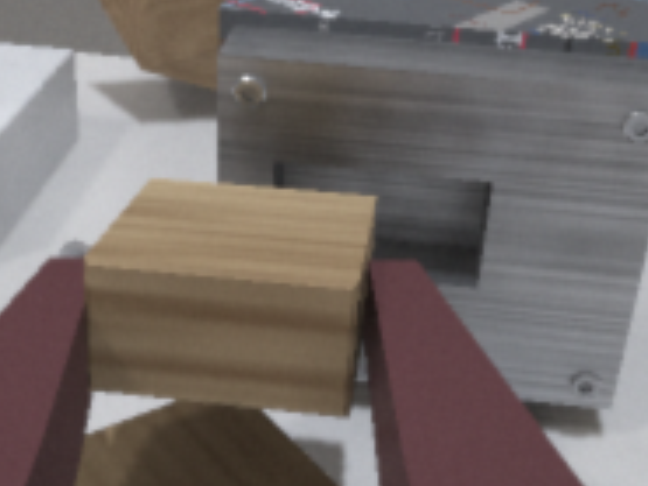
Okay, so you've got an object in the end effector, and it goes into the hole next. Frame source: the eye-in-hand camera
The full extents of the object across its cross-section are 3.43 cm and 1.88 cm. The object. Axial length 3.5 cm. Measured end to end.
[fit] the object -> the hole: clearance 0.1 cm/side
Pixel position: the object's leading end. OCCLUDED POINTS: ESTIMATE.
(260, 243)

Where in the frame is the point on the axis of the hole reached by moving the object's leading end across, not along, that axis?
(368, 285)

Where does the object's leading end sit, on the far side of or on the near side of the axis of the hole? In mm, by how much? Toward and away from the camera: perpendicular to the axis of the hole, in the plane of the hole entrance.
3.1 mm to the near side

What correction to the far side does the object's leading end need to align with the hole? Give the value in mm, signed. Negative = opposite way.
3.1

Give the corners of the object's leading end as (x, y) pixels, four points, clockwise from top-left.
(157, 181), (370, 199), (363, 304), (156, 284)

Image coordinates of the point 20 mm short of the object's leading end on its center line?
(237, 294)

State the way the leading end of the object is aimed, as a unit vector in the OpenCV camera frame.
[0.14, -0.33, 0.93]

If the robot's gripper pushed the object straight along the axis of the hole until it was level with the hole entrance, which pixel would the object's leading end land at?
(279, 186)

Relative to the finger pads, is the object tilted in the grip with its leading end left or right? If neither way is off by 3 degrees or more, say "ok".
Right

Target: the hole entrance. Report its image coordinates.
(377, 225)

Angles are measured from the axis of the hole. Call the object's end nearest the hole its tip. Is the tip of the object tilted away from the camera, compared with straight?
Yes

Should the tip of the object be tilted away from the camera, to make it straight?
No
